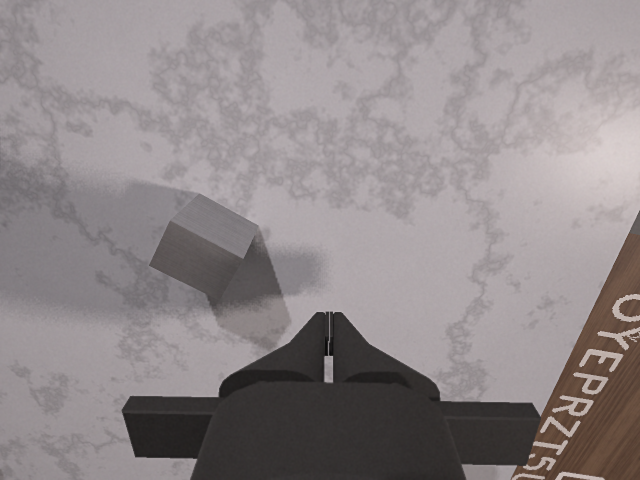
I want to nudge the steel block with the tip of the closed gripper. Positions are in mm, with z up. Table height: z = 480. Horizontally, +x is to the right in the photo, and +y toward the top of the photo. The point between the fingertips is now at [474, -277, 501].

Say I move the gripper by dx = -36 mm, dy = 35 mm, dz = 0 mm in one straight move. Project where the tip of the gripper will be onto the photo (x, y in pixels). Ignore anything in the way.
[232, 241]

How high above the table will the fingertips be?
21 mm

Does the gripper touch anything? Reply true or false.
true
